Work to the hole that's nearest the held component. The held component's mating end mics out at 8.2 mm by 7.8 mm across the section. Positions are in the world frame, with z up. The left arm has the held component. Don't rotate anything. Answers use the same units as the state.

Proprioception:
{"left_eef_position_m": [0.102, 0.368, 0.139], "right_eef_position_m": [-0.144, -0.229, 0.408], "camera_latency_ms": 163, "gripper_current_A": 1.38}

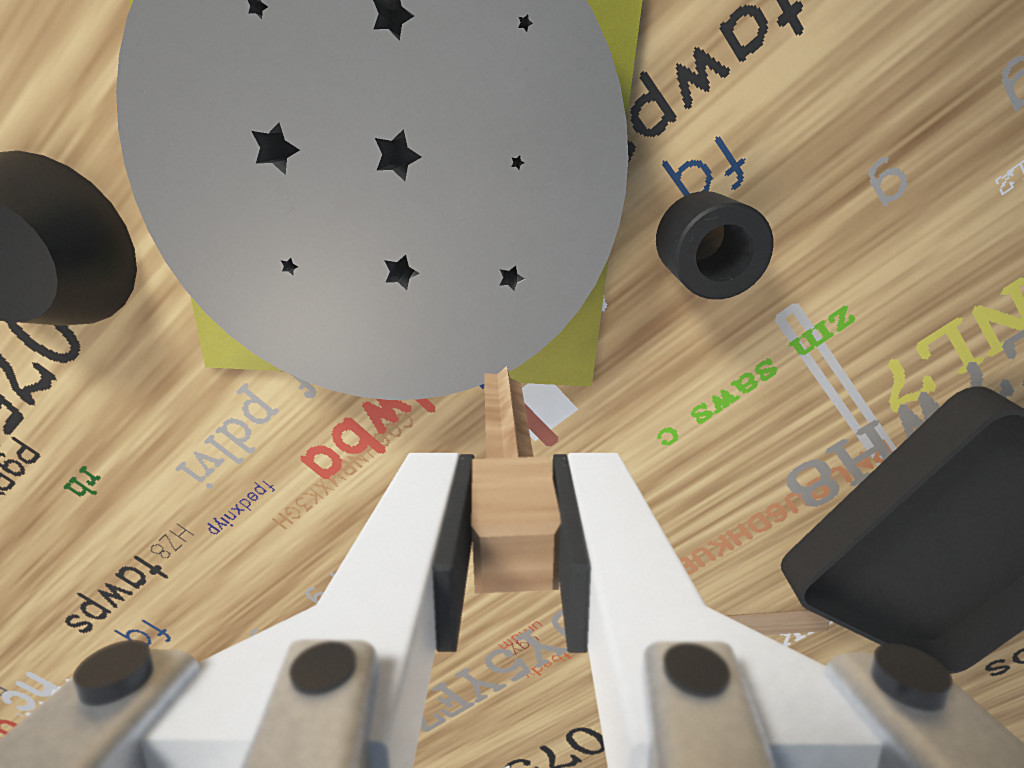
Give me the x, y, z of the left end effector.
[0.102, 0.368, 0.139]
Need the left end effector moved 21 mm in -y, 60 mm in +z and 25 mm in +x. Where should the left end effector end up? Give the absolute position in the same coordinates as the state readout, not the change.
[0.127, 0.347, 0.199]
